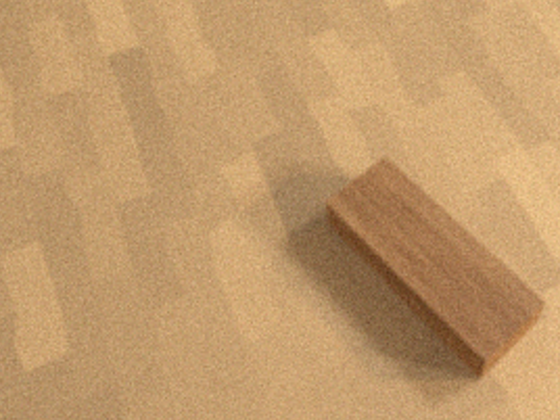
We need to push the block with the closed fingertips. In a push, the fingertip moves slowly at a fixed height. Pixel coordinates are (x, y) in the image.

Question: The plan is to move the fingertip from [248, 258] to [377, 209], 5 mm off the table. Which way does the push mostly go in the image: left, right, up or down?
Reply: right

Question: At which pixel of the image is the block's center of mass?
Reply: [429, 260]

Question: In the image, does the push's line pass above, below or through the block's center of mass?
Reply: Above it

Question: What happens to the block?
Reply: It slides, and turns clockwise by about 30° (seen from above).
